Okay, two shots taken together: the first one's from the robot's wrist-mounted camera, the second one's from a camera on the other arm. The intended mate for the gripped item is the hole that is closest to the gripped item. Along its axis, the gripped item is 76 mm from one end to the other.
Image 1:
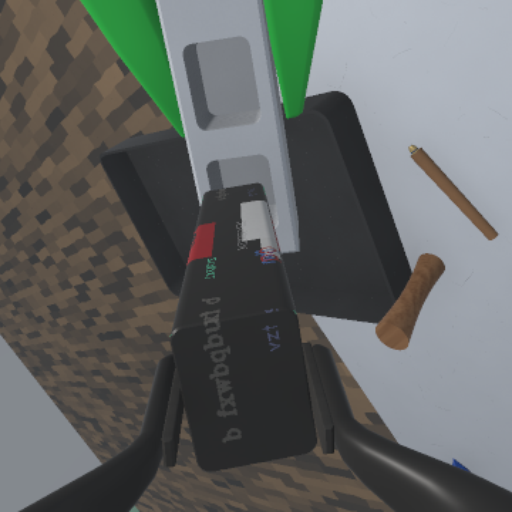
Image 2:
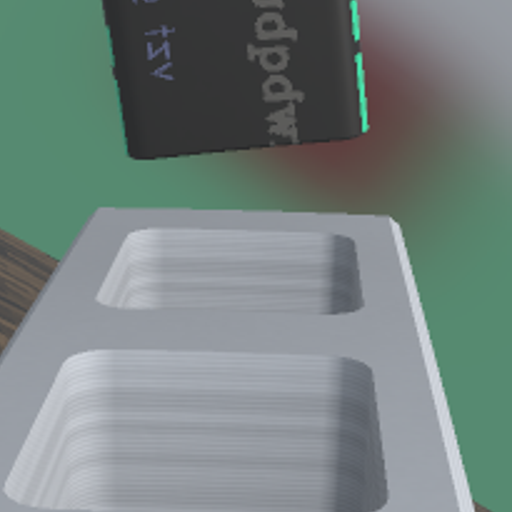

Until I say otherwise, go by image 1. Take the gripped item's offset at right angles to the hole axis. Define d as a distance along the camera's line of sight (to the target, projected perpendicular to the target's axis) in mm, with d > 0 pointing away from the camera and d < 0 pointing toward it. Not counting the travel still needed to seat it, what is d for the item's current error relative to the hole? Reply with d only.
4.5
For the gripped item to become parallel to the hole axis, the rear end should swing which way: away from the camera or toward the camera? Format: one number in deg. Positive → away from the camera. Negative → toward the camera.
8
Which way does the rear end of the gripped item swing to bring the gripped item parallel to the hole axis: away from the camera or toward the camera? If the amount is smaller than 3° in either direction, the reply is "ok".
away
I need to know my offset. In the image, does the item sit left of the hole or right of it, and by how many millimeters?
Right of it, 1.1 mm
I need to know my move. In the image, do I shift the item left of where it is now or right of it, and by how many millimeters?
Left of it, 1.1 mm
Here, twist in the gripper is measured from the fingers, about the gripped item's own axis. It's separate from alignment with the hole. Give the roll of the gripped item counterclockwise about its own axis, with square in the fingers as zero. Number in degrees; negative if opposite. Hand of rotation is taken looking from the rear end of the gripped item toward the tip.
7
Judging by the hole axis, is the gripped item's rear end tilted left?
no
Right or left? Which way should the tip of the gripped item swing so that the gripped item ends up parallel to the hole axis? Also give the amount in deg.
right, 5°
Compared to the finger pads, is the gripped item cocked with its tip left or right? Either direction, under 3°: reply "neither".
neither
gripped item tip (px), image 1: [239, 226]
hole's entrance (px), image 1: [243, 196]
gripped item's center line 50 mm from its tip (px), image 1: [242, 306]
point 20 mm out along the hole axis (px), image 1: [236, 223]
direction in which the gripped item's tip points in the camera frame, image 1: [-0.07, -0.20, 0.98]
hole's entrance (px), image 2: [235, 266]
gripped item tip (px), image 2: [250, 110]
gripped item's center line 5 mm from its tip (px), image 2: [243, 50]
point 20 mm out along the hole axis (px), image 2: [241, 17]
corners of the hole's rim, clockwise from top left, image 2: [131, 227], [354, 234], [365, 316], [90, 307]
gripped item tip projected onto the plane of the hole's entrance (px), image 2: [247, 252]
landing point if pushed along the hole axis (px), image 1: [243, 209]
